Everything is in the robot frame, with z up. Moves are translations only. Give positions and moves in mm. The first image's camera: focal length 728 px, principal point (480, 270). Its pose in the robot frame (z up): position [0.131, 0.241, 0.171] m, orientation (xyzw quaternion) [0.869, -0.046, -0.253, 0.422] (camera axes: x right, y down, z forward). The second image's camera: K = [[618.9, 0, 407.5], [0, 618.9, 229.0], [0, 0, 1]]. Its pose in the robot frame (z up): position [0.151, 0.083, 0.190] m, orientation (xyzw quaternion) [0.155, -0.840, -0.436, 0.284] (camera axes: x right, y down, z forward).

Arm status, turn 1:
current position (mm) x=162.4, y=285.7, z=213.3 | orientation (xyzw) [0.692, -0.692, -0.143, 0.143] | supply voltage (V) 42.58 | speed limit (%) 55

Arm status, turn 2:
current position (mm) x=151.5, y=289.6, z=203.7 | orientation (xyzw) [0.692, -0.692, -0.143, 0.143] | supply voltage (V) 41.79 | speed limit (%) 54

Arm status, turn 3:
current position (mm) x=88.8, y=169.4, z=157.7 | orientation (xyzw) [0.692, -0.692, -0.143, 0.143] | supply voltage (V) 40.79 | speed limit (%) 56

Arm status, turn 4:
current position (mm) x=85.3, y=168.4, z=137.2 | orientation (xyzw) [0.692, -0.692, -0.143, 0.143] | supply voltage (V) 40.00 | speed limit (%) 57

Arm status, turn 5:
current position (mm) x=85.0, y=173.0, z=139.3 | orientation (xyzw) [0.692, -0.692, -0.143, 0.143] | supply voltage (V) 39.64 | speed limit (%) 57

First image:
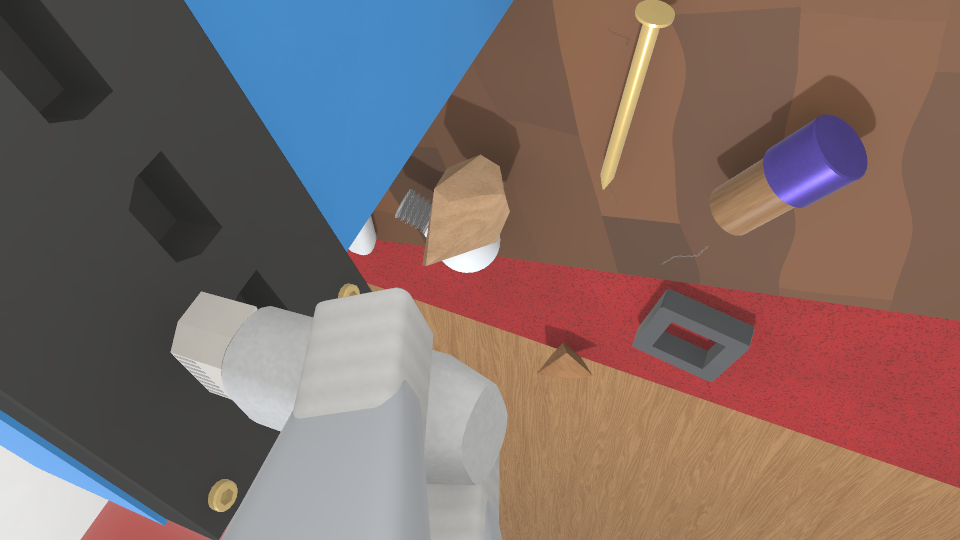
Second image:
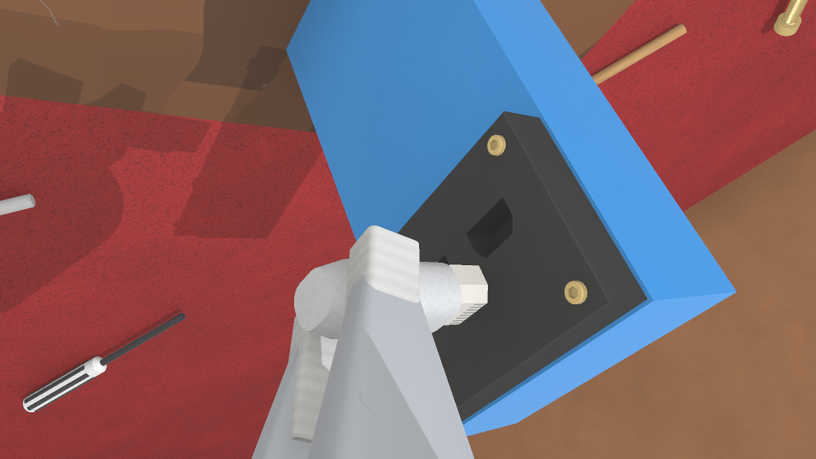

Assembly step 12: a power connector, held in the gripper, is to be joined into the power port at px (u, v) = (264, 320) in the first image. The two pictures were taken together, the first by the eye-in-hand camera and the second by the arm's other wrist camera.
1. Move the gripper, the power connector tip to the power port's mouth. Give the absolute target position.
x=79.6, y=162.4, z=128.1
